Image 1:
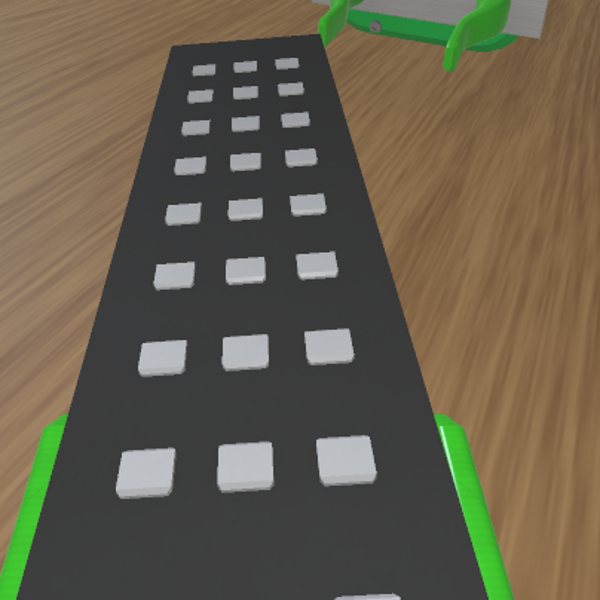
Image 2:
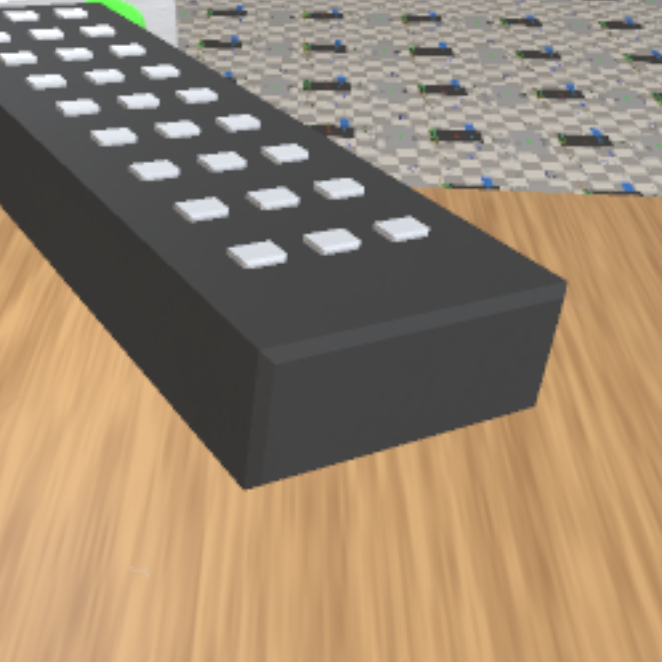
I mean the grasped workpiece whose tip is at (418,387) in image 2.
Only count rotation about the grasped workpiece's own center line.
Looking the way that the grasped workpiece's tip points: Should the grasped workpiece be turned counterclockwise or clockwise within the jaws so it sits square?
Clockwise
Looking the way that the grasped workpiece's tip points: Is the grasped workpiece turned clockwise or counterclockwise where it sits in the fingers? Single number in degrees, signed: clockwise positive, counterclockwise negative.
-5
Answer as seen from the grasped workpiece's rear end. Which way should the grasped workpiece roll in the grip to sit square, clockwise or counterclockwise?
Clockwise
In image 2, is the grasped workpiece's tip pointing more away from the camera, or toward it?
Toward
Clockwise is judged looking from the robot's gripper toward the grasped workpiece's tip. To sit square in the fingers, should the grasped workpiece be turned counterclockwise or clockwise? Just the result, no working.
Clockwise
